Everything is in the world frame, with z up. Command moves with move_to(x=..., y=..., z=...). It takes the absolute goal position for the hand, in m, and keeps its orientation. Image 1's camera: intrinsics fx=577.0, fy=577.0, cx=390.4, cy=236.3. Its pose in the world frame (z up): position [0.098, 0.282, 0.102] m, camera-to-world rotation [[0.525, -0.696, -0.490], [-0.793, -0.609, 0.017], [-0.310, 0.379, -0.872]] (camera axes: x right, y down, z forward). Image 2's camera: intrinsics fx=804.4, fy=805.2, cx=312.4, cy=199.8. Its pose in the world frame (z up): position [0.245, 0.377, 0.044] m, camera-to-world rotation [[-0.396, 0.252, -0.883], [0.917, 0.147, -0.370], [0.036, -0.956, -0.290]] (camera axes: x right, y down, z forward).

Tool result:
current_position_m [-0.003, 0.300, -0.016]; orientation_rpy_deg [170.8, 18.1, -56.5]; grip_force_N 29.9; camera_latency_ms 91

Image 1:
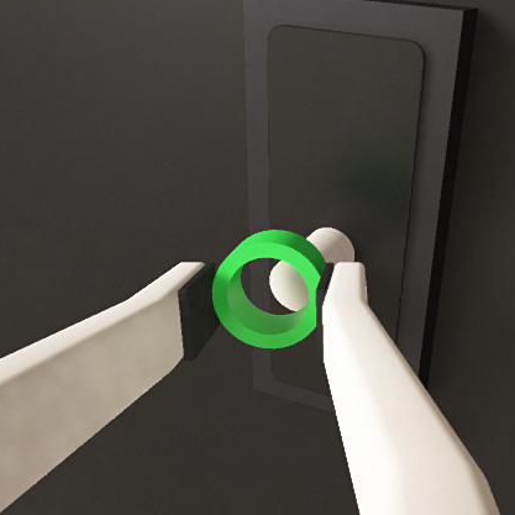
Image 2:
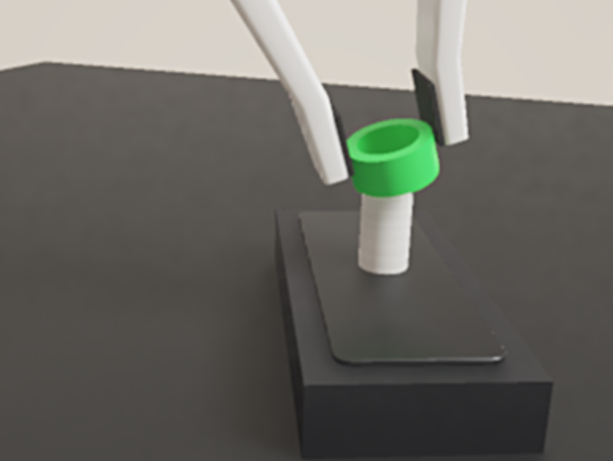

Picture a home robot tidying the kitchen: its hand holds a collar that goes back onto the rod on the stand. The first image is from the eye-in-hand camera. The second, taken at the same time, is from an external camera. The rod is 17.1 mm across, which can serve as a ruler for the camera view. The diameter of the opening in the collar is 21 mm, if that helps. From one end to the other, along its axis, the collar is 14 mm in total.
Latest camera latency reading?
91 ms
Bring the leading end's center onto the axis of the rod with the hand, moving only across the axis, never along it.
move_to(x=-0.008, y=0.296, z=-0.016)
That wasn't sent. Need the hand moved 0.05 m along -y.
move_to(x=-0.003, y=0.250, z=-0.016)
